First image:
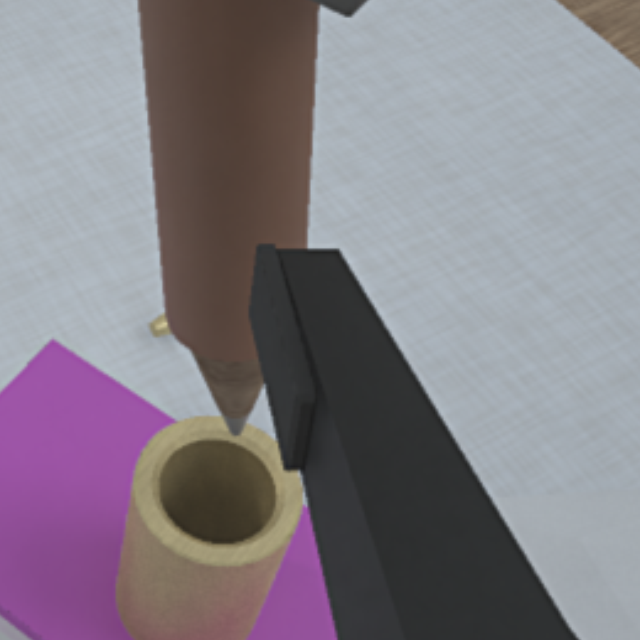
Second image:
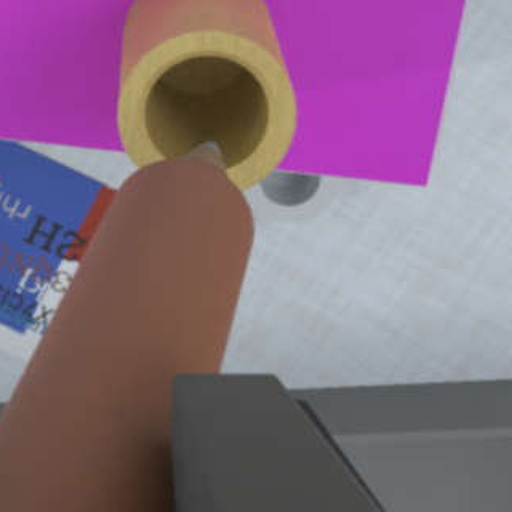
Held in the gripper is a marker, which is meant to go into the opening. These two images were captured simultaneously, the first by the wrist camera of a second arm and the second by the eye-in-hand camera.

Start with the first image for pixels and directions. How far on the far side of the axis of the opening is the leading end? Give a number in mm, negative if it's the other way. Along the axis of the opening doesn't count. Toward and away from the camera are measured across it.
+1
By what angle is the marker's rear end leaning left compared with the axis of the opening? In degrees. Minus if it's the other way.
+10
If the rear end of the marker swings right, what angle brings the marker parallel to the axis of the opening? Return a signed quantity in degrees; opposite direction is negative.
+10
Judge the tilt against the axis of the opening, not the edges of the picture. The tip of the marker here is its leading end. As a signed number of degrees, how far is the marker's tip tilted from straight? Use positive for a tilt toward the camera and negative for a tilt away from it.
+2°
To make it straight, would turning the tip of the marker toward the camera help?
No
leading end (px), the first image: (236, 431)
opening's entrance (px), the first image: (218, 486)
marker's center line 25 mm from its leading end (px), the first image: (233, 320)
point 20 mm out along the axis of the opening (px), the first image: (237, 420)
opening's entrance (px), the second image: (206, 117)
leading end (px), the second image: (211, 147)
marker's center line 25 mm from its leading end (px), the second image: (183, 218)
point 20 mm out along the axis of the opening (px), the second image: (212, 165)
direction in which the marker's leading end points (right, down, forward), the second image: [0.25, -0.35, 0.90]
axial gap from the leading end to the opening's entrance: 16 mm
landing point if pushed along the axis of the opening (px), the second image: (207, 111)
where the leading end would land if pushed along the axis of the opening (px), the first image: (221, 481)
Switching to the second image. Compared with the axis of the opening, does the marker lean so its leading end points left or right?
right
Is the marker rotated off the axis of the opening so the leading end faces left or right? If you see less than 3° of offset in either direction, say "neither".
right
